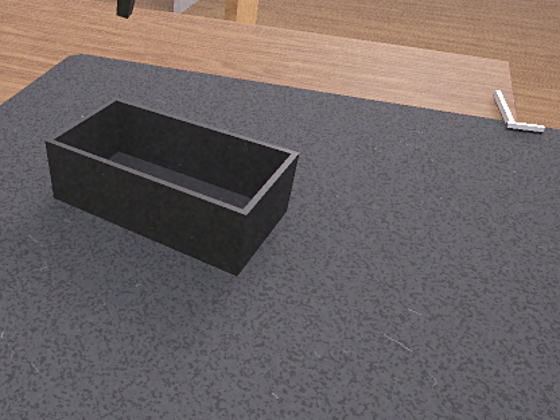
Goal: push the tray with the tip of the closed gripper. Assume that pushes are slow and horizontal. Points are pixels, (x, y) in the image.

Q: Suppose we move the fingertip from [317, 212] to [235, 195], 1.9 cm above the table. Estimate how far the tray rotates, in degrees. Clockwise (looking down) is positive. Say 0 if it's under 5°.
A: 0
